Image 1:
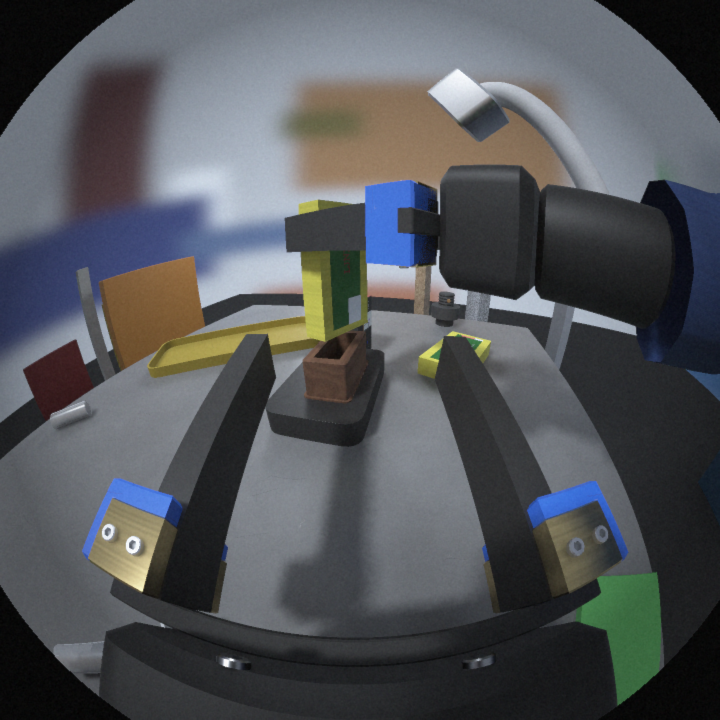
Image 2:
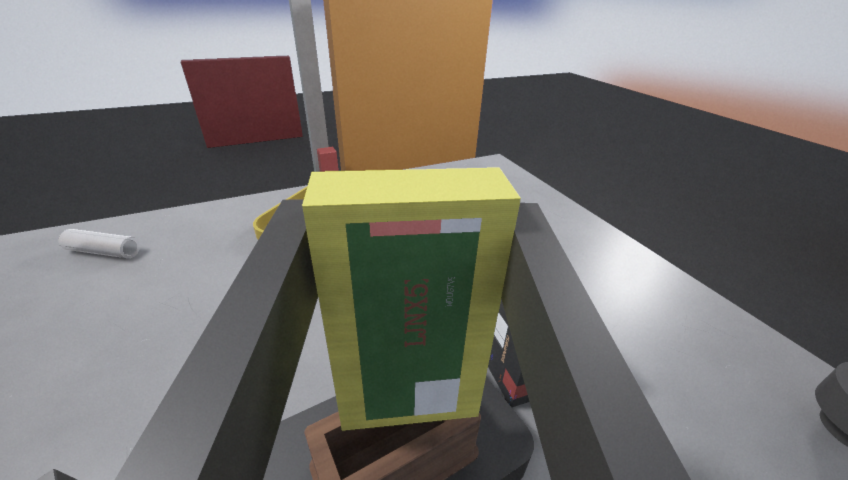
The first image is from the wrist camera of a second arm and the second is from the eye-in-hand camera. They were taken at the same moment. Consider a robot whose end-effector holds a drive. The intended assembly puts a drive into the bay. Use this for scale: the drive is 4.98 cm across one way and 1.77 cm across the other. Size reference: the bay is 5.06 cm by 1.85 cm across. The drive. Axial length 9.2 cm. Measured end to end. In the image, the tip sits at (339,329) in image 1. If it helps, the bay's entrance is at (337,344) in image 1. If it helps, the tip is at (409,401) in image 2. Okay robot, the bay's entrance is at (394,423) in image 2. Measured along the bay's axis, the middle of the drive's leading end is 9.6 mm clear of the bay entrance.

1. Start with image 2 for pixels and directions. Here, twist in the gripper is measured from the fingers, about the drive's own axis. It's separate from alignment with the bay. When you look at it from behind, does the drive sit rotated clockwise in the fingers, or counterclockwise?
counterclockwise
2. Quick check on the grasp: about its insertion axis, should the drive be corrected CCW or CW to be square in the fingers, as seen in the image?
CW
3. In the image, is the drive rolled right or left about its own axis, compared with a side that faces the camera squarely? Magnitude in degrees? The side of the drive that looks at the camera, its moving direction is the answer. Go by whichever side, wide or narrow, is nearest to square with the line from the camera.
Right, 5.8°
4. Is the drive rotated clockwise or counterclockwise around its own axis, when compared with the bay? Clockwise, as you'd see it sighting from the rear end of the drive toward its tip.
Clockwise
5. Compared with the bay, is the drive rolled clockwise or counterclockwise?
Clockwise
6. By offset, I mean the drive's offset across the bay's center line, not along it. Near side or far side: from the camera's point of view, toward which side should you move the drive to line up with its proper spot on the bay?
Near side
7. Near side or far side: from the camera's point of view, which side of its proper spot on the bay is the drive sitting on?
Far side
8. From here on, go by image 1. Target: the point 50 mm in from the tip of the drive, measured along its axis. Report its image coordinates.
(336,262)
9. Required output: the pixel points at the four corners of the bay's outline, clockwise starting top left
(335,332), (357,333), (339,359), (313,357)
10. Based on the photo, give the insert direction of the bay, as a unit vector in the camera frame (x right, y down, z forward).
[0.01, 0.90, 0.44]
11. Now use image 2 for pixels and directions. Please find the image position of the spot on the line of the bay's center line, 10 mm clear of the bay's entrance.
(394,408)
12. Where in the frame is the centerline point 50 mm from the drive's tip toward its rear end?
(410,306)
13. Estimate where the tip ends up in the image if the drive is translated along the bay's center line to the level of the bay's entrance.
(409,415)
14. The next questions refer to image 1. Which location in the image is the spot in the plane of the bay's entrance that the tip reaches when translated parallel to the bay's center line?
(339,341)
